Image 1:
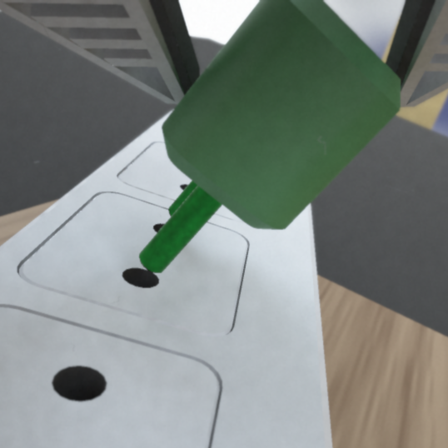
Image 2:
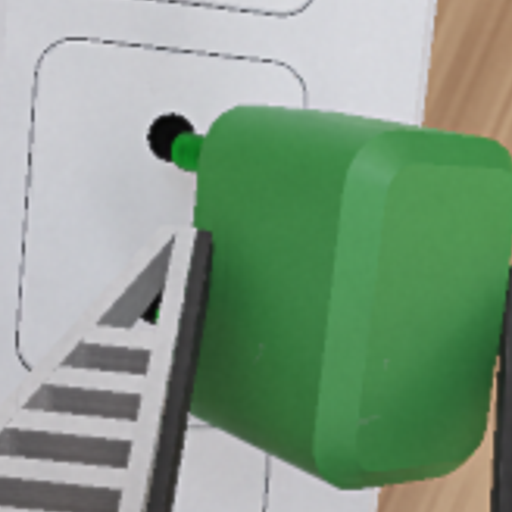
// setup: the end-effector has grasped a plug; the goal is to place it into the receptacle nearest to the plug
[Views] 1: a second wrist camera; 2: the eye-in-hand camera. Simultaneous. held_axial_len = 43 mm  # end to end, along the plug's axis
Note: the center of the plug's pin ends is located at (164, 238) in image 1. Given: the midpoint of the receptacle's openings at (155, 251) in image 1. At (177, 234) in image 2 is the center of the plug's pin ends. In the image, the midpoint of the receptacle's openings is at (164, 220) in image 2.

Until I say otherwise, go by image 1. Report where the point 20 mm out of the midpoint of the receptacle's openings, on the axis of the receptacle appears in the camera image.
(186, 142)

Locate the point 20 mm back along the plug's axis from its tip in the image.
(240, 150)

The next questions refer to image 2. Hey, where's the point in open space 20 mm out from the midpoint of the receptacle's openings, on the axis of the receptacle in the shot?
(200, 246)

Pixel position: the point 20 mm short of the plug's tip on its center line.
(282, 268)

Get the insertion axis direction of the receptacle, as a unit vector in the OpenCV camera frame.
[-0.33, -0.19, 0.93]

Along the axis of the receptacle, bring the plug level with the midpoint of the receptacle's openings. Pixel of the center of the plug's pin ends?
(171, 230)

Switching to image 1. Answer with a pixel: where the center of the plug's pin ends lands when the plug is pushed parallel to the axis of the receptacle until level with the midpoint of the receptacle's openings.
(159, 256)

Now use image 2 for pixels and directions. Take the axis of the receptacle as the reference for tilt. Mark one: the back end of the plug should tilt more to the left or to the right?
left

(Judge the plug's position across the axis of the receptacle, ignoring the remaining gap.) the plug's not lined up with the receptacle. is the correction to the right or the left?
to the left

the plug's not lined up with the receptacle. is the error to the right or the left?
to the right

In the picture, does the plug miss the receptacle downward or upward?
It misses downward in the picture.

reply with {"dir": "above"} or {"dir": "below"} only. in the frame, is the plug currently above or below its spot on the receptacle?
{"dir": "below"}

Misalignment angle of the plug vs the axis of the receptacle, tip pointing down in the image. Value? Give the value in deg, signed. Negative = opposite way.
-4

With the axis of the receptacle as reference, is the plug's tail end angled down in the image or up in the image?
Down

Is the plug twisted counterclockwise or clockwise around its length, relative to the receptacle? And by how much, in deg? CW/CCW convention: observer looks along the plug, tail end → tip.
0°

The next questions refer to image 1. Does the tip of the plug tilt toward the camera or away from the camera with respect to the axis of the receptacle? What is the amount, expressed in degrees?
Away, 4°
